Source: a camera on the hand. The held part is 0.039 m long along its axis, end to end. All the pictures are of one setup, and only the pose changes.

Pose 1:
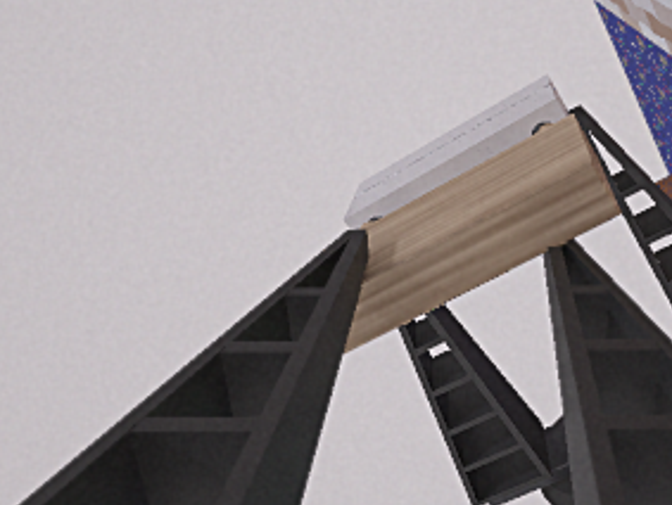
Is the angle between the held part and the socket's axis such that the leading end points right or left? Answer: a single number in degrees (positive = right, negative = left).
0

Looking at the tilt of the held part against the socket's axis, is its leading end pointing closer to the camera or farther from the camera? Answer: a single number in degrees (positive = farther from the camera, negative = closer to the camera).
0

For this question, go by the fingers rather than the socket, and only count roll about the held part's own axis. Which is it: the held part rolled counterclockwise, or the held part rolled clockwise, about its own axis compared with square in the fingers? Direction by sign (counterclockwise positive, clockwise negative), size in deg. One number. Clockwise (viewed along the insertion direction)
+29

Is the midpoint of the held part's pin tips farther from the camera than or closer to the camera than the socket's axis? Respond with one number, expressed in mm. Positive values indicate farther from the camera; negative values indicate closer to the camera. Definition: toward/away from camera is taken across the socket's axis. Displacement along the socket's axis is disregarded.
-3.2

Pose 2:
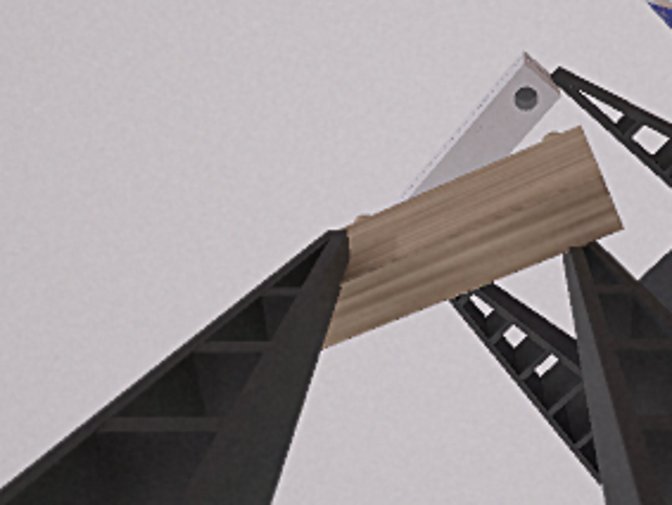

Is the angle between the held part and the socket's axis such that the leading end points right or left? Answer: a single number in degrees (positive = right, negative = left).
-3

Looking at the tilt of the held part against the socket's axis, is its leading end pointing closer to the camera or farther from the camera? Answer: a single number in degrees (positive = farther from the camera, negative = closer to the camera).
-3

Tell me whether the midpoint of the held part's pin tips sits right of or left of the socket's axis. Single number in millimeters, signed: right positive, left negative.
-1.0

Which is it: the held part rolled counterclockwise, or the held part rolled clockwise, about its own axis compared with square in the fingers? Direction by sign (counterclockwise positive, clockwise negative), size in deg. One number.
+24

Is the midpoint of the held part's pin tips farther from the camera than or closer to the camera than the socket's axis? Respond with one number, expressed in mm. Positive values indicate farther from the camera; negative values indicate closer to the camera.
-3.0

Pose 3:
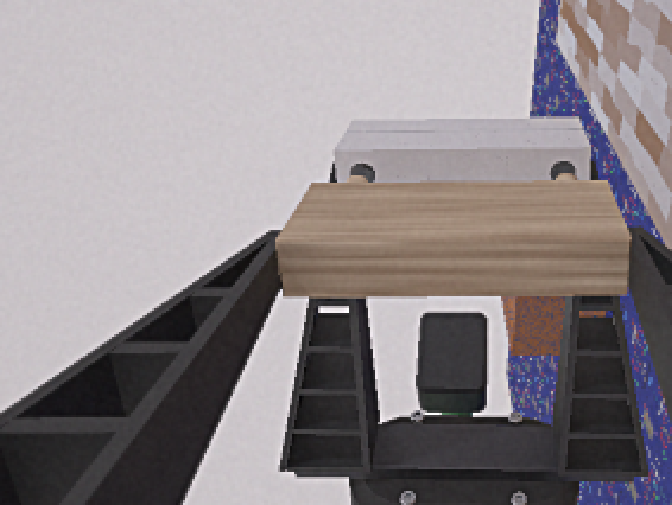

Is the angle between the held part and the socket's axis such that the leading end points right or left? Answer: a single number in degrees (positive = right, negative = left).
0

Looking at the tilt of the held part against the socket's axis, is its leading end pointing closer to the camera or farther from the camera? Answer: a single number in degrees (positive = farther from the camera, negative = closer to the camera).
0

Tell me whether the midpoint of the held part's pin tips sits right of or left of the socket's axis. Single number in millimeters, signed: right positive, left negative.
0.0

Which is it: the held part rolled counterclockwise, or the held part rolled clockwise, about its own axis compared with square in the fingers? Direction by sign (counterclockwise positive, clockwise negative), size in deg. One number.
0

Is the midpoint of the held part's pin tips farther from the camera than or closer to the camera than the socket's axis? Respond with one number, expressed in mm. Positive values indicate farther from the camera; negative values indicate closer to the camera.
0.0

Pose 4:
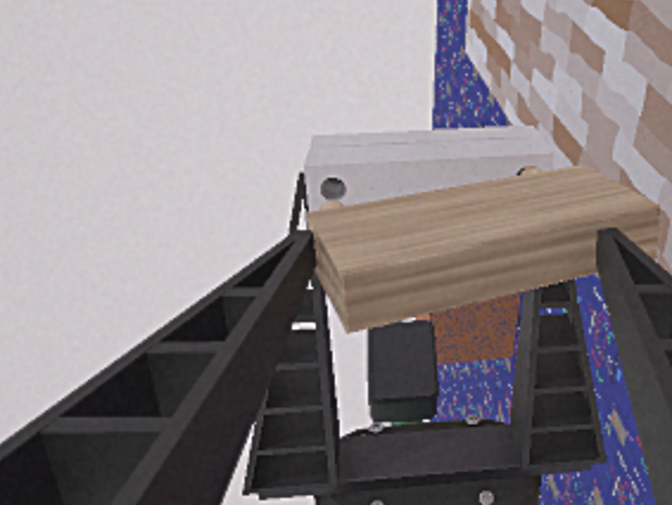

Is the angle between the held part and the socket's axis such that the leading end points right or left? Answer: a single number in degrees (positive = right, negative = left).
-16

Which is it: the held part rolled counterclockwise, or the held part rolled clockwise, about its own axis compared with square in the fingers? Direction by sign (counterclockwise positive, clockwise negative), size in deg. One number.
0

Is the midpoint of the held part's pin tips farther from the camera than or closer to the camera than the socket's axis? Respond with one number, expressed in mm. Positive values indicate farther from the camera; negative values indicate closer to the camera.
-2.9

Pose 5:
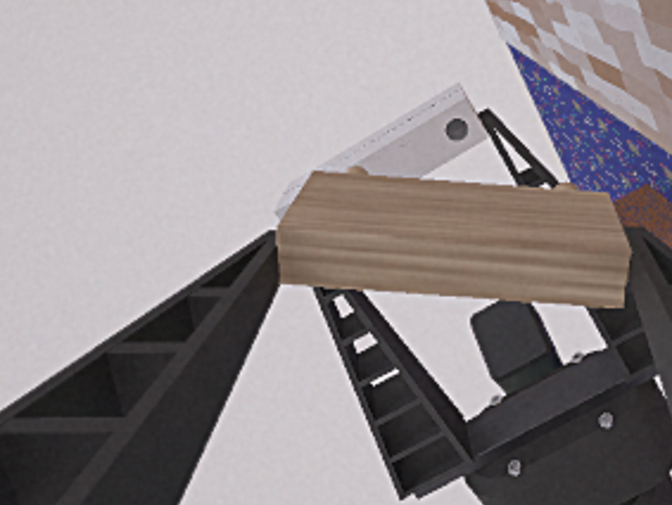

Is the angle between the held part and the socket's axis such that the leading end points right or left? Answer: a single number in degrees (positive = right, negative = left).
+6

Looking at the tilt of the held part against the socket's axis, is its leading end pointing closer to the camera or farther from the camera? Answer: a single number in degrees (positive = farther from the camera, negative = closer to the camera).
-4

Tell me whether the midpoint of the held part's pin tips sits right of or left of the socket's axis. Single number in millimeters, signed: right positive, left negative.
+18.8

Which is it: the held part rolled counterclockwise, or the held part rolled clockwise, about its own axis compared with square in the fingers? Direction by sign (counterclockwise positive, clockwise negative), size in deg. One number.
-5

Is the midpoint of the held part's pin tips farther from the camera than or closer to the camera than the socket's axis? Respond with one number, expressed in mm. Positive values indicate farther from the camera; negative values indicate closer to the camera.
-5.7

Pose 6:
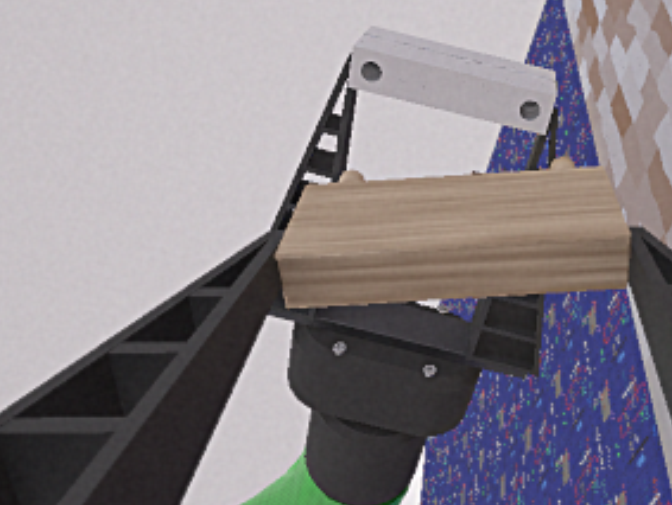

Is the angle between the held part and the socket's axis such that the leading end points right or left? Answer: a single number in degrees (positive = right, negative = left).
-5

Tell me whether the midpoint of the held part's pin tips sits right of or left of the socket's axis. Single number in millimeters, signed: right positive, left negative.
+7.1

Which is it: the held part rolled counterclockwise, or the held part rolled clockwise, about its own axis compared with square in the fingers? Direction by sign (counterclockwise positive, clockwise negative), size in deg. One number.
+2

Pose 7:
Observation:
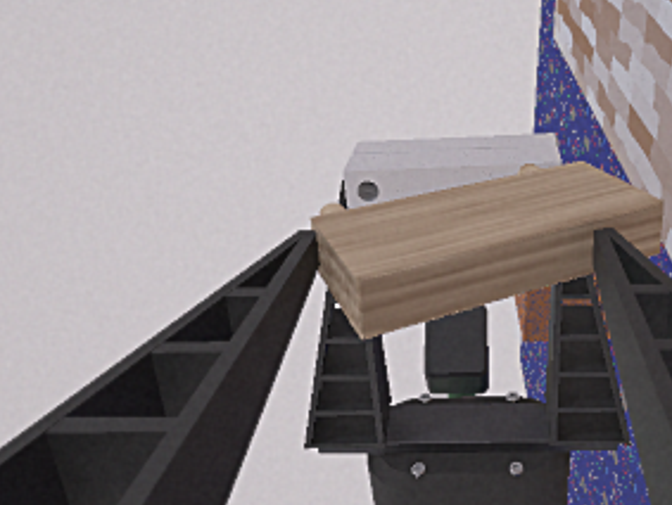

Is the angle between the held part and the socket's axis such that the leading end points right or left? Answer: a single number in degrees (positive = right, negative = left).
-27

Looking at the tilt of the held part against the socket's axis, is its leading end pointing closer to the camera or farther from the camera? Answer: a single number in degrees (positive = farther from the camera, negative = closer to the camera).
+7

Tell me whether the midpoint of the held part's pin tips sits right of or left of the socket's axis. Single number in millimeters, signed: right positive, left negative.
-4.1

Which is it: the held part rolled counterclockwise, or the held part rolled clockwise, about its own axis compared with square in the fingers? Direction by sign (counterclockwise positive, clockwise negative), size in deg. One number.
0

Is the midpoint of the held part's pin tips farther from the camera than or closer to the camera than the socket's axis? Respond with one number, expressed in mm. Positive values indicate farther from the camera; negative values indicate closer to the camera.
-12.7

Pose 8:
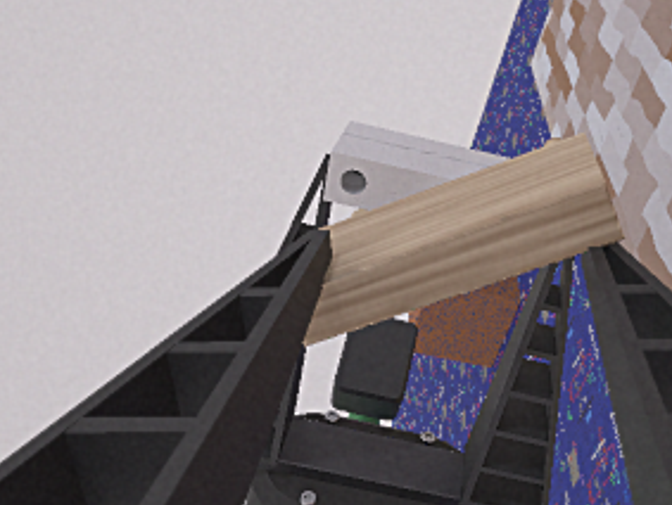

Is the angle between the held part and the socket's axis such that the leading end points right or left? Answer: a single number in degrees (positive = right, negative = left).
0

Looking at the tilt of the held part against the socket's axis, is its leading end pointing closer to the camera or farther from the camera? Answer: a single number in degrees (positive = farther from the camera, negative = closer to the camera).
0

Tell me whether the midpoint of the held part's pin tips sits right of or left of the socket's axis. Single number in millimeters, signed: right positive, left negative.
+0.6

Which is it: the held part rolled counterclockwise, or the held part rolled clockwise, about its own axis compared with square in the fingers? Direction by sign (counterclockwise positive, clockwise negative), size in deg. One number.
+21

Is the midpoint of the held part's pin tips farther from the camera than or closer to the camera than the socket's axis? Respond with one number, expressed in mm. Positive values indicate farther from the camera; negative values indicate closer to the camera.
-6.8
